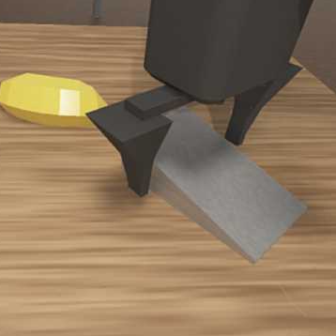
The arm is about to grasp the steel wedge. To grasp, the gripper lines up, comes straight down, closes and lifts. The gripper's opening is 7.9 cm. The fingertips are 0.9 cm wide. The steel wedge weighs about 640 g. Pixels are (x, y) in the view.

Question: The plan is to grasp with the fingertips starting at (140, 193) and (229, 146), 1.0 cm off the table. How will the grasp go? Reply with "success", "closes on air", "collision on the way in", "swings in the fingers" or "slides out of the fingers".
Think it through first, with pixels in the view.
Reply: Way in: clear.
The fingers overlap it by 1.0 cm from their tips.
Width at the pads: 5.8 cm
Once gripped, the pads press on it head-on.
Weight: about 640 g
Center of mass: (194, 167), 0.2 cm horizontally from the middle of where it's gripped
The pads can hold that.
Answer: success
